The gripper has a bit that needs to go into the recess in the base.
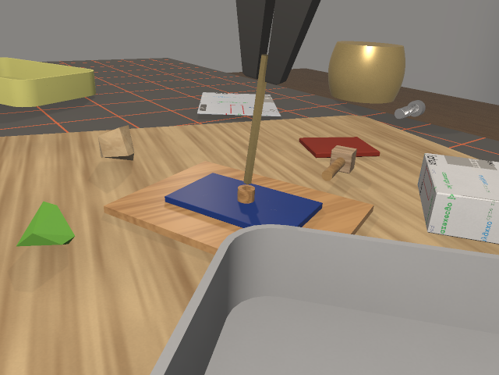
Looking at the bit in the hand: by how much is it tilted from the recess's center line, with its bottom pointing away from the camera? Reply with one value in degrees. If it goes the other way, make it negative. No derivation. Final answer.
6
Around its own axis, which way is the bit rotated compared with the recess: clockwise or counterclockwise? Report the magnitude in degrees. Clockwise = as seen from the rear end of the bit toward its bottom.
Can't tell exactly from this view: probably between 24° clockwise and 28° counterclockwise. A closer look or another angle would help.
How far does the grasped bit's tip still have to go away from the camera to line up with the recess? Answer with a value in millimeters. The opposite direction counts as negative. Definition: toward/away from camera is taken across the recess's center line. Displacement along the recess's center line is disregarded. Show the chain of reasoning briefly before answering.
Bottom at (247, 182), recess at (246, 188)
Gap along the axis ≈ 2.2 mm
Pushed straight in, it lands at (247, 186)
Its miss has a component of 1.4 px away from the camera
Scale that way ≈ 0.82 px/mm
Offset = 1.4 / 0.82 = 1.7 mm
Answer: -1.7
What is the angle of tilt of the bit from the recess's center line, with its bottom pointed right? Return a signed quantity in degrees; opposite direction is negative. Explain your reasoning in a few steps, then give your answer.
Bottom at (247, 182)
50 mm back along its center line: (262, 79)
If it were straight, that would be at (252, 76)
The difference has a component of 10.1 px right
At about 2.33 px/mm, that's 10.1 / 2.33 = 4.3 mm
Its rear end leans asin(4.3 / 50) = 5° that way, so its bottom points left
Answer: -5
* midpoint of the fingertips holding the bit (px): (263, 79)
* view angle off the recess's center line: 67°
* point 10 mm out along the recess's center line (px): (247, 168)
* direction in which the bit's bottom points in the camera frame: [-0.13, 0.86, 0.49]
